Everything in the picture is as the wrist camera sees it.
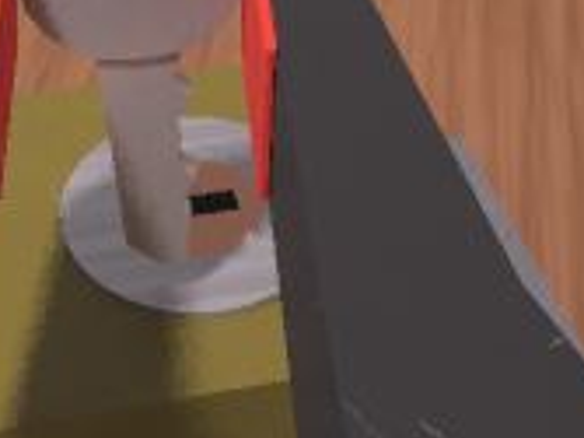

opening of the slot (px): (193, 206)
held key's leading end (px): (173, 254)
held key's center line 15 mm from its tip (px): (155, 133)
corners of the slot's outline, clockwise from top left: (147, 202), (233, 189), (240, 209), (153, 223)
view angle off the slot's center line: 47°
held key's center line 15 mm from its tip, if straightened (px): (170, 135)
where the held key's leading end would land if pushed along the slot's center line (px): (174, 283)
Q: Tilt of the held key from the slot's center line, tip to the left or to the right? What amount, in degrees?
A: 5° right
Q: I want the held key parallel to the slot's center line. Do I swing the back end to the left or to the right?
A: right
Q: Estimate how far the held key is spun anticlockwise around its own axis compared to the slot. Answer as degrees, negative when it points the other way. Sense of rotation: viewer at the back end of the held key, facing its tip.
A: -10
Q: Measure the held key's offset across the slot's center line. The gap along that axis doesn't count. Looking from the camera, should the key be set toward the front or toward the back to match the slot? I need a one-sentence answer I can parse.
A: It should be set toward the back.
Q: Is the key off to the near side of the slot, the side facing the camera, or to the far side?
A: near
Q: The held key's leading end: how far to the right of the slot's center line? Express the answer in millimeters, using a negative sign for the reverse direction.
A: -2.2
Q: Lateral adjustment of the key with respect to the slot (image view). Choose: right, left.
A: Right
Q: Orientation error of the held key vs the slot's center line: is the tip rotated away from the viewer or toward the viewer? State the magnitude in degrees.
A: 1° toward
